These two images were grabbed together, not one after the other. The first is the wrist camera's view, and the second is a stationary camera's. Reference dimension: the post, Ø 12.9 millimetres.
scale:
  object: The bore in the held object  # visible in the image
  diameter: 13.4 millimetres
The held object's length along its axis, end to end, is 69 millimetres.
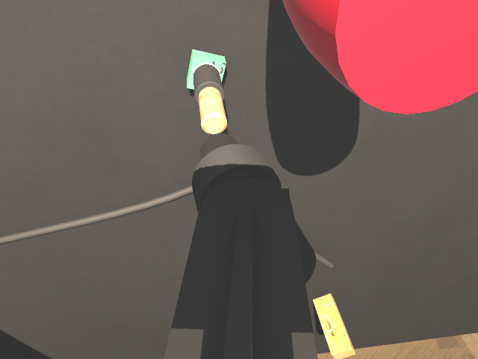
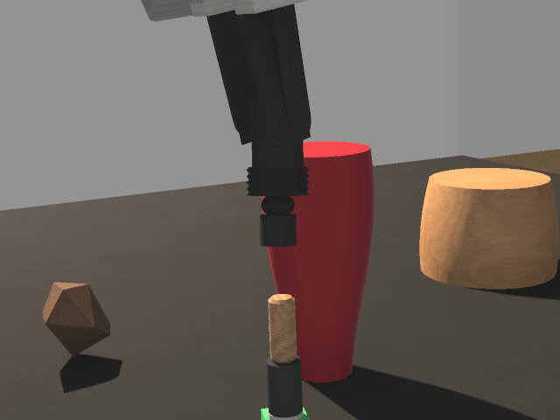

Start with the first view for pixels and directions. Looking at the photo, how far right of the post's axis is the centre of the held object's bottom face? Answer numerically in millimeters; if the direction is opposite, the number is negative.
+0.4

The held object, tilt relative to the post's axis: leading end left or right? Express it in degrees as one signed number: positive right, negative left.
-6.4

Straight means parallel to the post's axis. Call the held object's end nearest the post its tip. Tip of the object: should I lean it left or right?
Right.

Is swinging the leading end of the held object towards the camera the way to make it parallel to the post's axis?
yes

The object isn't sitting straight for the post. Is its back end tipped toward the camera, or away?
Toward

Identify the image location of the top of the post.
(214, 125)

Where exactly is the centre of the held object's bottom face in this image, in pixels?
(219, 151)

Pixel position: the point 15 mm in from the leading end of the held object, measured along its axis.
(227, 168)

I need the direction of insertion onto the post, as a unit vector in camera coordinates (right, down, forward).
[-0.13, -0.63, 0.76]

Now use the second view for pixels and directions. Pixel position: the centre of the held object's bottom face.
(278, 245)

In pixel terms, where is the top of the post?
(281, 296)

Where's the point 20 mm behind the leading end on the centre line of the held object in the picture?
(277, 203)

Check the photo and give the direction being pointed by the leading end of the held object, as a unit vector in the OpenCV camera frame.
[0.01, 1.00, 0.05]

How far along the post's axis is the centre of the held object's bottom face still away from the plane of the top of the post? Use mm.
25.3 mm

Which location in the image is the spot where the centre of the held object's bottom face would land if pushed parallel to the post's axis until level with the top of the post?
(280, 295)

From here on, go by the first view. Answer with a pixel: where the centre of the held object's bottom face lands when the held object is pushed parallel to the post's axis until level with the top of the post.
(214, 122)

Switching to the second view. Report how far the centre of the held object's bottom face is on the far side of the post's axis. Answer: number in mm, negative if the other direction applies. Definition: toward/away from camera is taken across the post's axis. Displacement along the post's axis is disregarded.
+1.7

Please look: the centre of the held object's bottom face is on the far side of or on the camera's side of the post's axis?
far side
